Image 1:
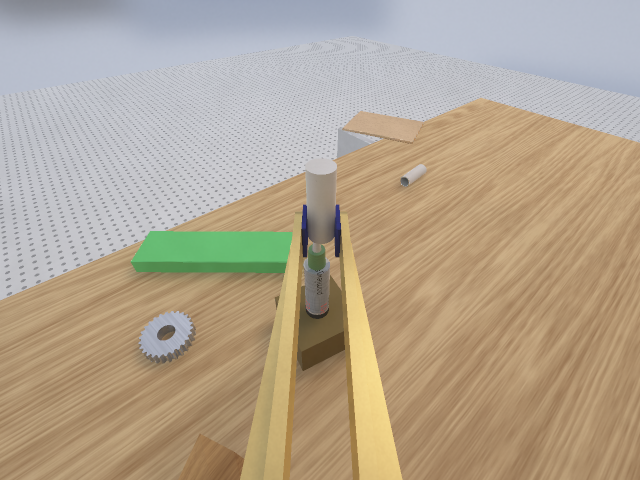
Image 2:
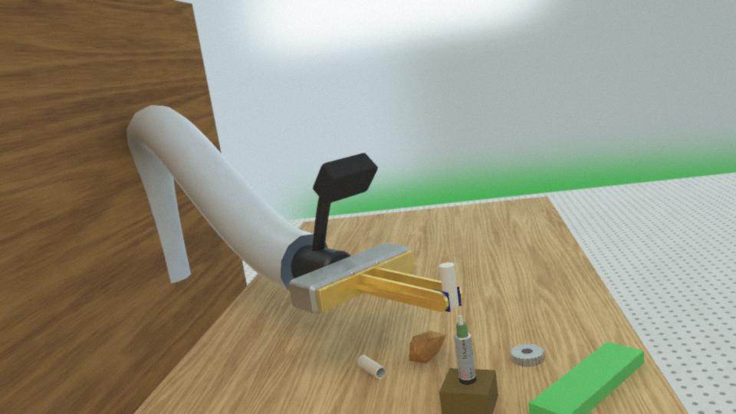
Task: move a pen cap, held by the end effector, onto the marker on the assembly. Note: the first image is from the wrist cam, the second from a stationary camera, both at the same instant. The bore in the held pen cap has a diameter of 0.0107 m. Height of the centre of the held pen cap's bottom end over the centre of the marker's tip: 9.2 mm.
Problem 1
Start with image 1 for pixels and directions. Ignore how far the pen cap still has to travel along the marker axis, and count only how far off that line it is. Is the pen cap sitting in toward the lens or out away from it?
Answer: in

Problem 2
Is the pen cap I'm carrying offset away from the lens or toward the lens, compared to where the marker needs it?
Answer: It's offset toward the lens.

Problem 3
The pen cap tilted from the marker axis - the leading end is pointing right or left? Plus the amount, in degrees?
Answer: 0.1 degrees right

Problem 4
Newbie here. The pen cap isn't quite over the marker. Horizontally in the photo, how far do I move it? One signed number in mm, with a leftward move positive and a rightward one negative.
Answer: +2.3 mm
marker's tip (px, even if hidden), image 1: (316, 239)
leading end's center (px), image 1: (321, 235)
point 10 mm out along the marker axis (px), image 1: (316, 224)
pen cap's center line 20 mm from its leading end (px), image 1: (321, 202)
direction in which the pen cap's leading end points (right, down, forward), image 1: [0.00, 0.75, 0.66]
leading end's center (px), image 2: (451, 305)
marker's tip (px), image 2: (460, 315)
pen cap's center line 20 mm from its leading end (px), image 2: (449, 284)
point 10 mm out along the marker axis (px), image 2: (459, 305)
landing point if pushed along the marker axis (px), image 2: (452, 315)
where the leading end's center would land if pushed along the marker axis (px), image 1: (321, 248)

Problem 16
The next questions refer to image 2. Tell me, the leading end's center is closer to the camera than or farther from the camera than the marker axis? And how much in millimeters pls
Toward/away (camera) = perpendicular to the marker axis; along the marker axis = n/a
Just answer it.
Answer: 2.9 mm farther
